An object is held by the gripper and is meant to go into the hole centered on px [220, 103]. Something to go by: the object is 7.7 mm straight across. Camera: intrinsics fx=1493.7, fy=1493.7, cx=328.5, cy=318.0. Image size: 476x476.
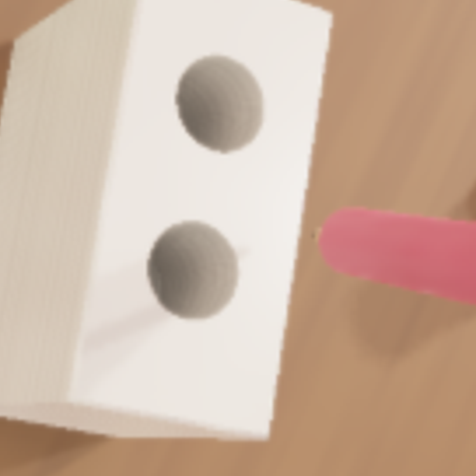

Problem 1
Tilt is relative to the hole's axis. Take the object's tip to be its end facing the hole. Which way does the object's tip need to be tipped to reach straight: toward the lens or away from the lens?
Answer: Toward the lens, by 12°.
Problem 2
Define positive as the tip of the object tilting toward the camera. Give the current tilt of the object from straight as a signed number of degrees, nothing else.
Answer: -12
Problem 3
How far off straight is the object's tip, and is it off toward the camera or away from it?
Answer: 12°, away from the camera
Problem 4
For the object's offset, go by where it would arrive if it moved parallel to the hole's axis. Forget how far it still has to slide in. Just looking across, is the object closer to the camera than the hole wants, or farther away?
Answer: farther away
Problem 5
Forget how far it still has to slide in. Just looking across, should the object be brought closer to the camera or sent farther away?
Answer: closer
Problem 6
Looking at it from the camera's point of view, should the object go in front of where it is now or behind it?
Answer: front
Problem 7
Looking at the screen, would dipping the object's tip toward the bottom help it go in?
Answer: Yes
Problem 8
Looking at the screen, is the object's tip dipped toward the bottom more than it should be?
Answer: No
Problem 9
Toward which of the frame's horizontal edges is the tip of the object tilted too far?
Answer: Toward the top edge
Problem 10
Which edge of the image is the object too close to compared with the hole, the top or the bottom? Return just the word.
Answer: bottom
